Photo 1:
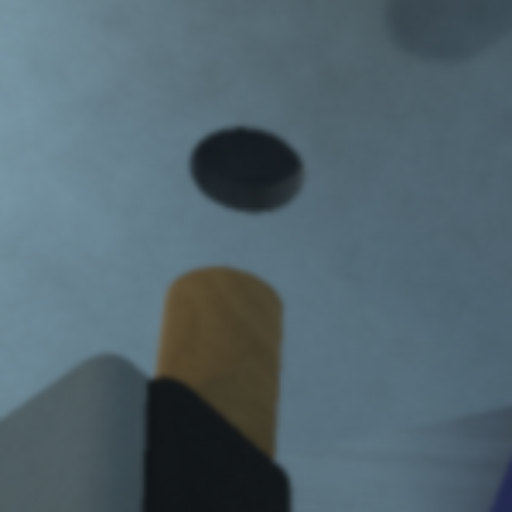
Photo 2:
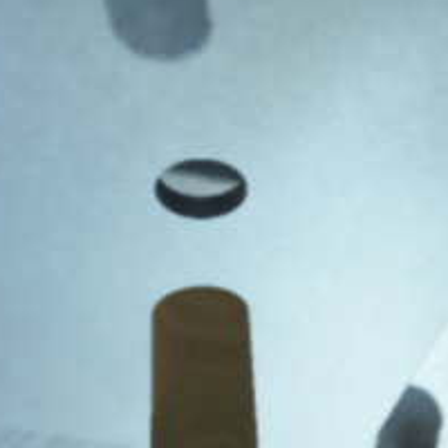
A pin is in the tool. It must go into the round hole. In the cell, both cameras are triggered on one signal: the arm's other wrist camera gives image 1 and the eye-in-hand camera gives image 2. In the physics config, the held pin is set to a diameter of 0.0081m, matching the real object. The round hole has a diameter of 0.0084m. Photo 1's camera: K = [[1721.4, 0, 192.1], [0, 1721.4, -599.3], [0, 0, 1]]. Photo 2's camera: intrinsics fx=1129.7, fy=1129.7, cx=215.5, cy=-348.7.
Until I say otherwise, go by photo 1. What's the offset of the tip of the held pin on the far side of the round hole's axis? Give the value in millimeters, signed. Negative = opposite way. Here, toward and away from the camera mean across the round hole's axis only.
1
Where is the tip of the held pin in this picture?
(224, 307)
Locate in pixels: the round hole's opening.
(247, 170)
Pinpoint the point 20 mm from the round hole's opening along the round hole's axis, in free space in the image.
(216, 430)
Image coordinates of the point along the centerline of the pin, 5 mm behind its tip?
(217, 378)
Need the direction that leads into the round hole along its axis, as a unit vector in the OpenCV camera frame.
[0.12, -0.40, 0.91]
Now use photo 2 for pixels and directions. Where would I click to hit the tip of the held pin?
(200, 315)
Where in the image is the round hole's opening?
(201, 189)
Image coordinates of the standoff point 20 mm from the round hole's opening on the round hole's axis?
(198, 429)
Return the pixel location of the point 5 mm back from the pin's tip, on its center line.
(202, 379)
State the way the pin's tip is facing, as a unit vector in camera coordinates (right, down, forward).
[-0.04, -0.49, 0.87]
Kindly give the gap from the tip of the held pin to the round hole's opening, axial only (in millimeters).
11 mm
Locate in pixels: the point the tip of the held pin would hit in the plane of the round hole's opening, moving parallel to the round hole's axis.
(201, 194)
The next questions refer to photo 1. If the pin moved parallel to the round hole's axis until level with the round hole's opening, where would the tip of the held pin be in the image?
(239, 175)
